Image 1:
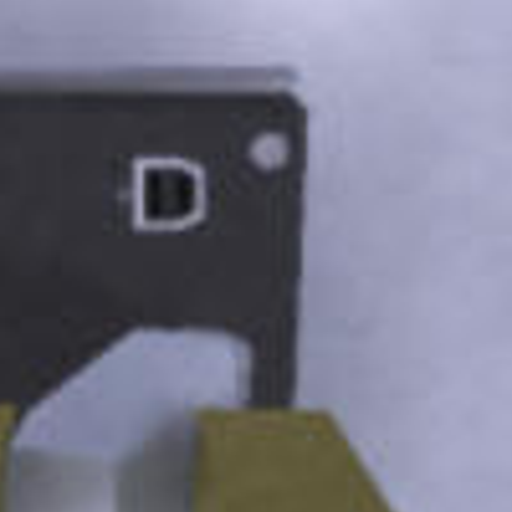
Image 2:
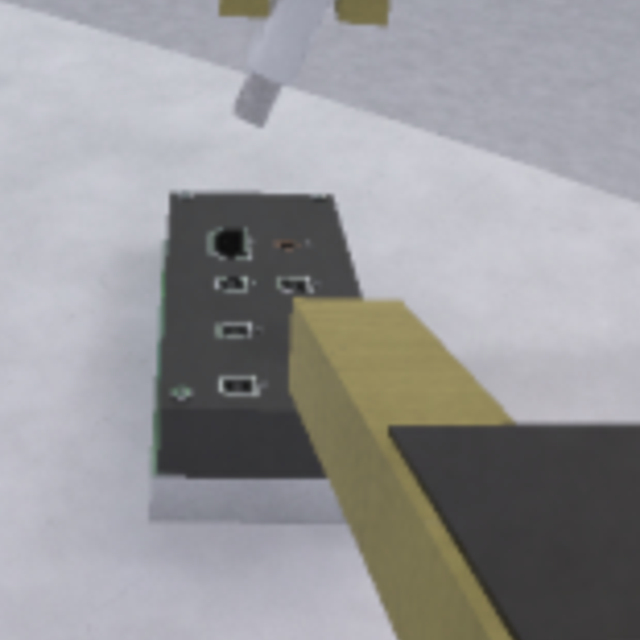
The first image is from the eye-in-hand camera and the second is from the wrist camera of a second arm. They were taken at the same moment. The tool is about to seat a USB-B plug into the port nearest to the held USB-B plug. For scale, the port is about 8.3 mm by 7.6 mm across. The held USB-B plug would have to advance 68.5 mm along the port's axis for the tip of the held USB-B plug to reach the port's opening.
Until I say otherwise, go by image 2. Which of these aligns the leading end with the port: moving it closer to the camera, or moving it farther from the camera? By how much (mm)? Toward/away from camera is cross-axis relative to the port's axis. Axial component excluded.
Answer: Closer, 2.8 mm

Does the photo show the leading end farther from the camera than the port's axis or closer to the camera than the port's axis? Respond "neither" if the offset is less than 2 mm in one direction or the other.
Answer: Farther

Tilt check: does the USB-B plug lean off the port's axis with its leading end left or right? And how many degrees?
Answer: Left, 21.8°
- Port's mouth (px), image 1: [169, 193]
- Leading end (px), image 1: [215, 368]
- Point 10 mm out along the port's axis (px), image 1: [174, 209]
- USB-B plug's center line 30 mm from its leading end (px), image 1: [113, 470]
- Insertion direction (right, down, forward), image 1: [-0.03, -0.34, 0.94]
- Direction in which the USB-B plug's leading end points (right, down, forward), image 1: [0.34, -0.29, 0.89]
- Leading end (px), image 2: [247, 117]
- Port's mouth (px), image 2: [237, 385]
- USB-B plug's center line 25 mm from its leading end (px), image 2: [291, 20]
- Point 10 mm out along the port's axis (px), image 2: [239, 349]
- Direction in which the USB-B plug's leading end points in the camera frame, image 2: [-0.36, 0.83, 0.44]
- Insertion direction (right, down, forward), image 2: [0.01, 0.91, 0.42]
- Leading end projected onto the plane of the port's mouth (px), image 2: [238, 379]
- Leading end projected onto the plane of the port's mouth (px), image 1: [168, 212]
